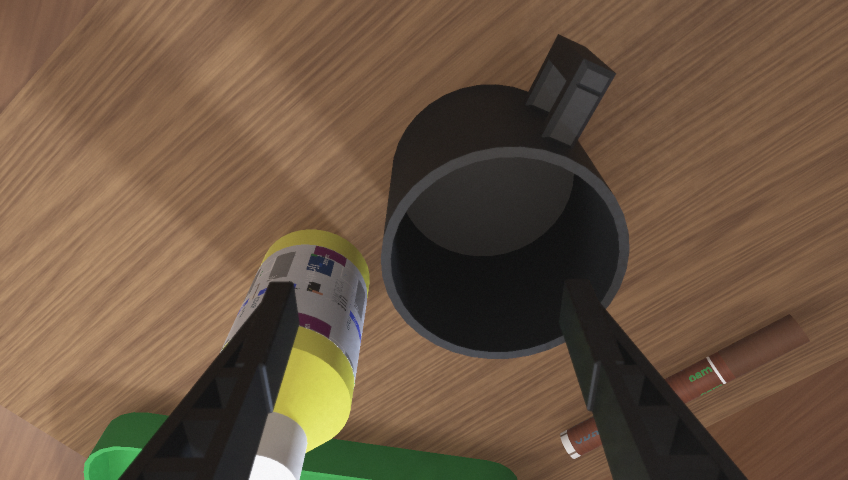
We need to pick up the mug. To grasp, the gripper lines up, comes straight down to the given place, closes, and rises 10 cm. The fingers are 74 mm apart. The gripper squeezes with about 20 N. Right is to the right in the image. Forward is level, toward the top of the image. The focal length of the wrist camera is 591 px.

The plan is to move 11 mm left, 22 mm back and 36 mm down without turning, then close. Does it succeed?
No

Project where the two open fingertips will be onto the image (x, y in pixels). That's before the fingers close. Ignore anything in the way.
(292, 294) and (502, 292)

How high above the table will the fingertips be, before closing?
81 mm

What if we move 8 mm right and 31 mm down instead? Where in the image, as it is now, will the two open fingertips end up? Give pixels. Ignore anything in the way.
(340, 247) and (567, 246)

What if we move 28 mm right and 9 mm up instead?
(394, 323) and (672, 321)

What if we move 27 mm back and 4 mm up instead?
(304, 385) and (553, 384)

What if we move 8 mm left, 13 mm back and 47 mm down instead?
(302, 256) and (508, 254)

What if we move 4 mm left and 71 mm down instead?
(322, 195) and (514, 193)

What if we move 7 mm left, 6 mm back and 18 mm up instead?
(261, 361) and (546, 359)

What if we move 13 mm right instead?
(344, 303) and (608, 301)
